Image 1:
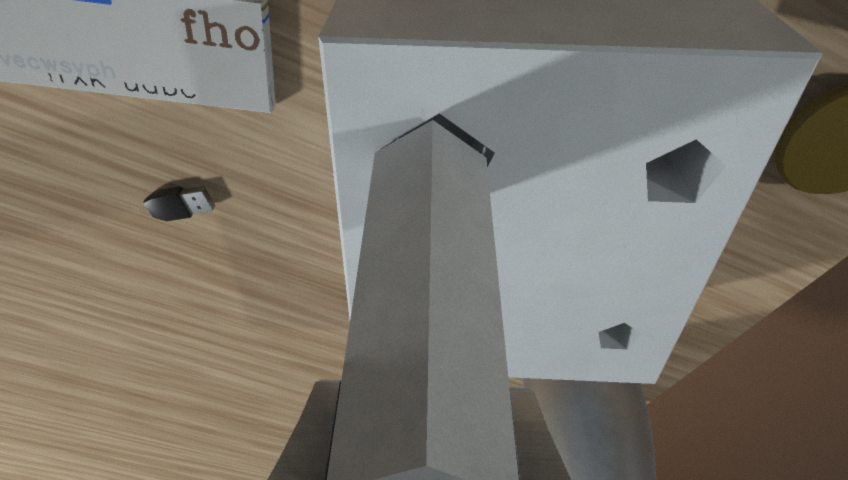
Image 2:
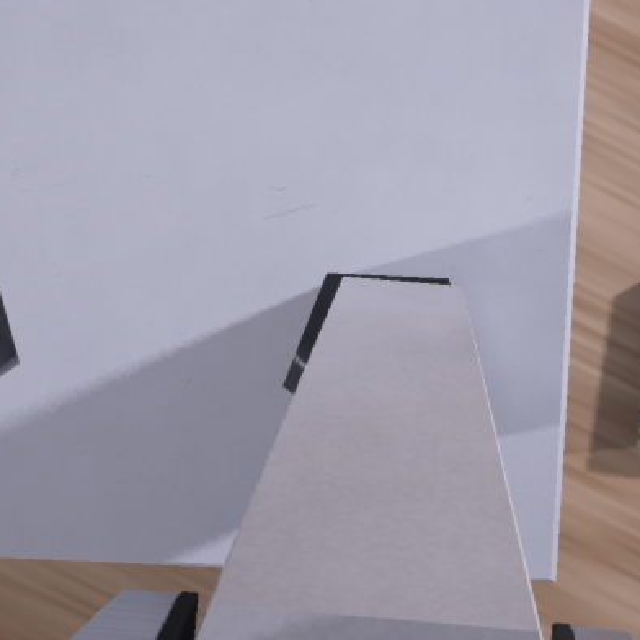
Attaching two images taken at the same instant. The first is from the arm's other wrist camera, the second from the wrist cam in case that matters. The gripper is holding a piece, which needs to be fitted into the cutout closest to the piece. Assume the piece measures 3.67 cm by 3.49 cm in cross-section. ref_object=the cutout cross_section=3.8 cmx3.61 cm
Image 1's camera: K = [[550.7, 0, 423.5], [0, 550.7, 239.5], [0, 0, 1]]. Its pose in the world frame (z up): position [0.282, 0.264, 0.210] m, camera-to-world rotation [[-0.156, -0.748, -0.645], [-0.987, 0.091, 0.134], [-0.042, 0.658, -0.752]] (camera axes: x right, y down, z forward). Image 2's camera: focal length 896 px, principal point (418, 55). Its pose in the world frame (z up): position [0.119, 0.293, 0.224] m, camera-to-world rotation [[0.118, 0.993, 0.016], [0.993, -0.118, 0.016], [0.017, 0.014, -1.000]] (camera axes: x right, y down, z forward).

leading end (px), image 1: (429, 169)
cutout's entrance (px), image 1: (437, 166)
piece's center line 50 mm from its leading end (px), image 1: (427, 281)
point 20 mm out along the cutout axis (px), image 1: (435, 202)
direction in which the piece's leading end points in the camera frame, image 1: [0.02, -0.70, 0.72]
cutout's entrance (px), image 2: (383, 359)
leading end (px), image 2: (395, 364)
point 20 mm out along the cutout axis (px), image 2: (380, 400)
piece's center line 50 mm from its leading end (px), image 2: (386, 478)
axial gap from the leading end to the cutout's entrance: 2 mm
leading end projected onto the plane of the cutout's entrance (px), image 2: (395, 359)
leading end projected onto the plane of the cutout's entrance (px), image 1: (429, 165)
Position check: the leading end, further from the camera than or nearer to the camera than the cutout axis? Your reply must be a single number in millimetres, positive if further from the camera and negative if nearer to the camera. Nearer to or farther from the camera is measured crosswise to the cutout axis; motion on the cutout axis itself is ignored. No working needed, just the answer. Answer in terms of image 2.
0
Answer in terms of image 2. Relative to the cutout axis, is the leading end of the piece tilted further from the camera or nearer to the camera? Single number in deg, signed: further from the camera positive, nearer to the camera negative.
3
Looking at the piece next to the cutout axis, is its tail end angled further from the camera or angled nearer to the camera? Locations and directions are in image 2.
nearer
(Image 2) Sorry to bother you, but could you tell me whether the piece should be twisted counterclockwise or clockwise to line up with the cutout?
Counterclockwise
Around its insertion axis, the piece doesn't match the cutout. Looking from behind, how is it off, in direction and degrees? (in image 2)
Clockwise by 2°
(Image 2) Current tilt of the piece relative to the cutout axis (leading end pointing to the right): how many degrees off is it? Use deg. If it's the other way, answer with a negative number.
1
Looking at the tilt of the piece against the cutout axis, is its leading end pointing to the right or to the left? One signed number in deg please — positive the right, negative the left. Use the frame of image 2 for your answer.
1
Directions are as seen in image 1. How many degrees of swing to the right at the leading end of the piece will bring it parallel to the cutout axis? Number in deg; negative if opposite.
1
